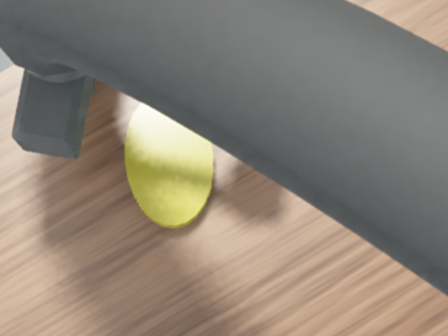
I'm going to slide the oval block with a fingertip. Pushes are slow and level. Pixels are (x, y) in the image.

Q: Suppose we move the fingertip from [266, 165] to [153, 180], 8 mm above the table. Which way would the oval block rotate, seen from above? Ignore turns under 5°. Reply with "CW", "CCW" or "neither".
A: CW
